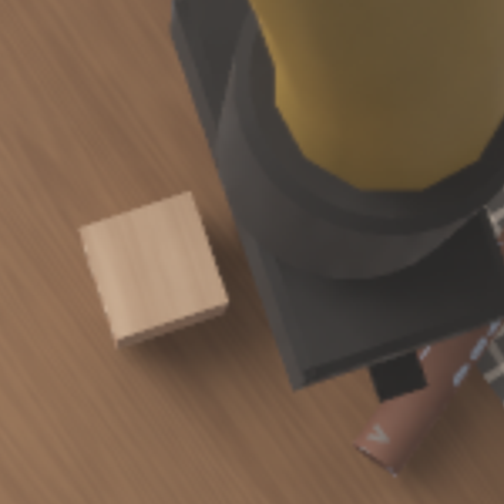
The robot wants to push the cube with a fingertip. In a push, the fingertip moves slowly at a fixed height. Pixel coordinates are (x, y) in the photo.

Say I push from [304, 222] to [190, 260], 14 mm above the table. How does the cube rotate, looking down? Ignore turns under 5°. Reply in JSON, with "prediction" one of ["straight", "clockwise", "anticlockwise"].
{"prediction": "straight"}
